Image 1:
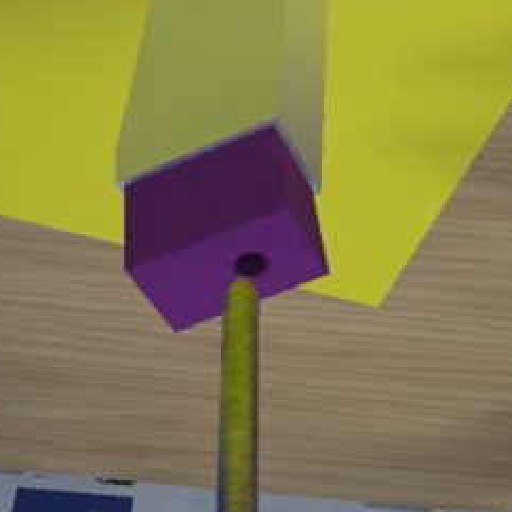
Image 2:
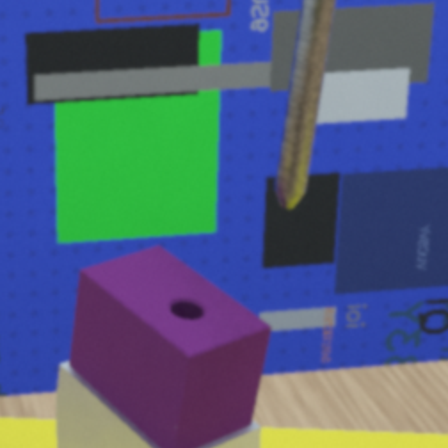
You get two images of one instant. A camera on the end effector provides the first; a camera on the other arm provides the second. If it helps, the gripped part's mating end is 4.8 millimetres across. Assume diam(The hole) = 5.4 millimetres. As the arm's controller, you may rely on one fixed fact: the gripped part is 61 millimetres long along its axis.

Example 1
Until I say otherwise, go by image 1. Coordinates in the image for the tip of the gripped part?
[242, 282]
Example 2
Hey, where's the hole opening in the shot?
[251, 266]
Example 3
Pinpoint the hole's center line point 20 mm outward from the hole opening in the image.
[264, 367]
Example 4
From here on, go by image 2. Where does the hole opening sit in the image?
[187, 308]
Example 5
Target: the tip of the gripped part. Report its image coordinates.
[287, 205]
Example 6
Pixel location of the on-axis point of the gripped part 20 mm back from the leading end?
[306, 84]
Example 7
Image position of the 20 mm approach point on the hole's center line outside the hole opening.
[205, 199]
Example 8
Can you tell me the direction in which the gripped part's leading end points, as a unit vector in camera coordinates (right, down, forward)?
[-0.05, 0.92, 0.39]
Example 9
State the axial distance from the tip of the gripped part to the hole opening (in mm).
17
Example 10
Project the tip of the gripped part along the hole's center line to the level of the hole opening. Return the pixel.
[269, 295]
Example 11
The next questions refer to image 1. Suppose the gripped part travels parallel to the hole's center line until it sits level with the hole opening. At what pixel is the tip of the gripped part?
[232, 198]
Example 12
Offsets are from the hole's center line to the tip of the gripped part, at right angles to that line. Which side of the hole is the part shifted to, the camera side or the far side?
The camera side, 15 mm.
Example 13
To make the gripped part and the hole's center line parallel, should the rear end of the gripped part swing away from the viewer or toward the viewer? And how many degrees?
1° away
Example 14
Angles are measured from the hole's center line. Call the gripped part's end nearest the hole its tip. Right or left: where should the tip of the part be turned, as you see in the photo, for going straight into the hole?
left
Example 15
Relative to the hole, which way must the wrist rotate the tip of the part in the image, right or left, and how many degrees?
Left, 6 degrees
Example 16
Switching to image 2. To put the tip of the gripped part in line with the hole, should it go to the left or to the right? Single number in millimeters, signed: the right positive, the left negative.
-12
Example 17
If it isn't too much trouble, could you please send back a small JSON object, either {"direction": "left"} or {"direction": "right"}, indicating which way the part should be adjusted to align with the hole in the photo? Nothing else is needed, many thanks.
{"direction": "left"}
